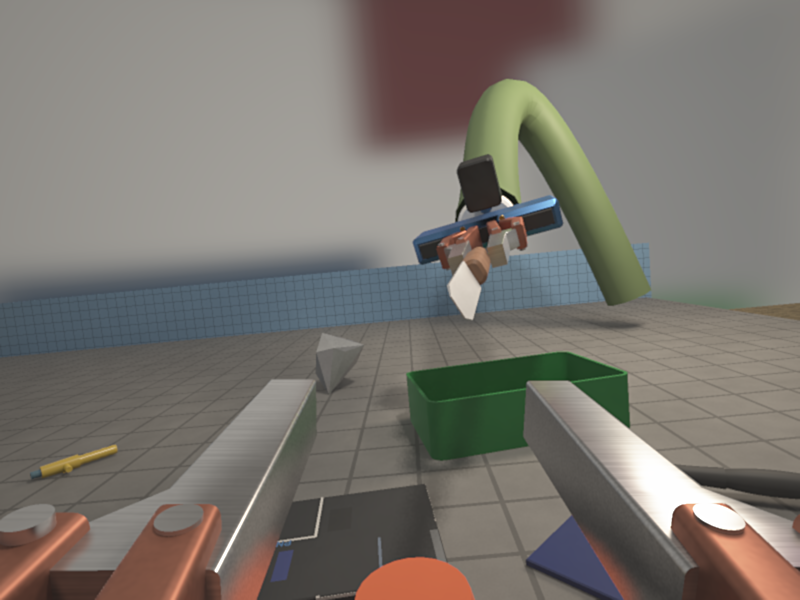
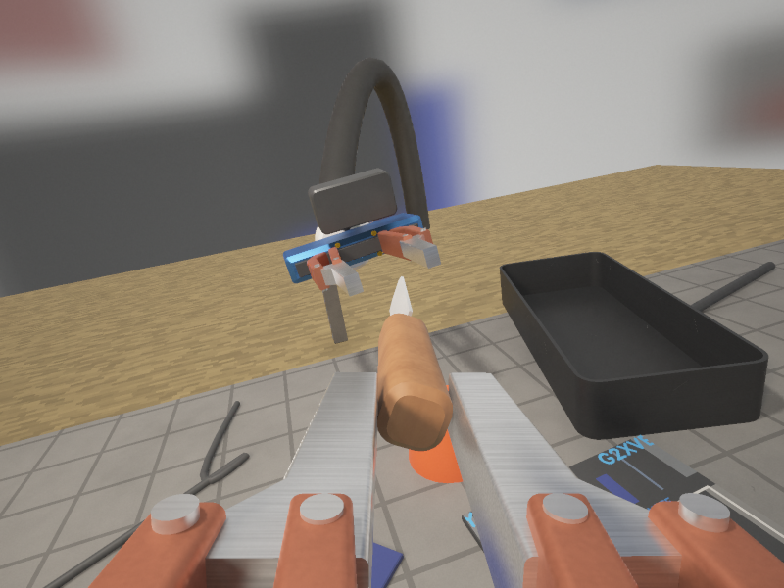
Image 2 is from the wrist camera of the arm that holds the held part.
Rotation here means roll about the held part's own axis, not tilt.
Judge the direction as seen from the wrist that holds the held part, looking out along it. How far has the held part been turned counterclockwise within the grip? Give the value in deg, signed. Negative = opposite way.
-17
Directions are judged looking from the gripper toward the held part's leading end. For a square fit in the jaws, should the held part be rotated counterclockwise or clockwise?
counterclockwise
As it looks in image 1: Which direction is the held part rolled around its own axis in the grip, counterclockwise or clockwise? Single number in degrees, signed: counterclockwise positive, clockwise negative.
17
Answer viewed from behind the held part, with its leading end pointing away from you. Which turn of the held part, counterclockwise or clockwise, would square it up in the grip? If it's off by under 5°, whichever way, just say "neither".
counterclockwise
